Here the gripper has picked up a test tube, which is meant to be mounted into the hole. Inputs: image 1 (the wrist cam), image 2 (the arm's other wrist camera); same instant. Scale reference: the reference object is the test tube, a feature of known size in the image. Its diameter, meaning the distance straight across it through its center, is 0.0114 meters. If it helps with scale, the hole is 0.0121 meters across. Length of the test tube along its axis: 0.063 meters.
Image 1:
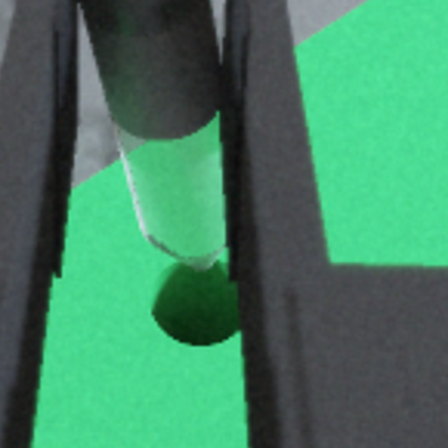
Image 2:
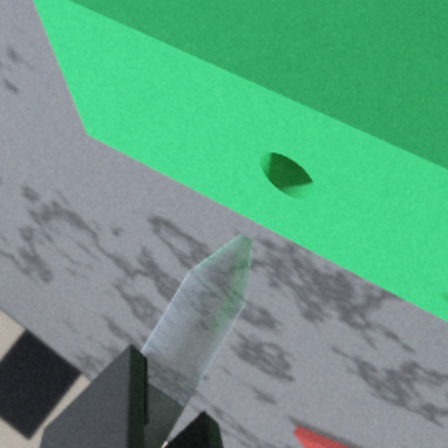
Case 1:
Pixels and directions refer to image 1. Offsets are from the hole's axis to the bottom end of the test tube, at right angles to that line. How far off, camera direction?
4 mm too close to the camera.
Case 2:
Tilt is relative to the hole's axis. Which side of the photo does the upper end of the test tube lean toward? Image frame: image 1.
The left.
